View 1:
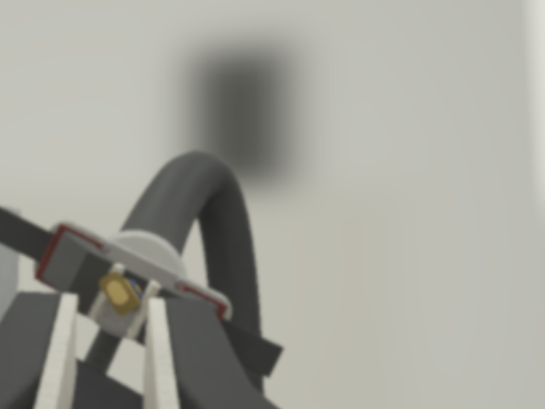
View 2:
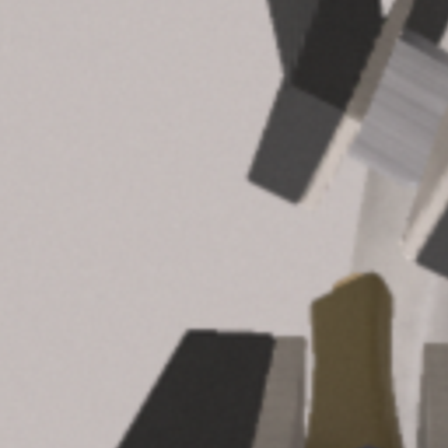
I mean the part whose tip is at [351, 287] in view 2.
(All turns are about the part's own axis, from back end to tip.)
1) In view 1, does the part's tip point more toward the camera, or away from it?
Toward
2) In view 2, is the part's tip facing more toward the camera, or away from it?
Away
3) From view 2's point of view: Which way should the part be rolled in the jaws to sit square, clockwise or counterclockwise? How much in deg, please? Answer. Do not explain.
31° clockwise
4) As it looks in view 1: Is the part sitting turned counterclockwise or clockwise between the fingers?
Clockwise
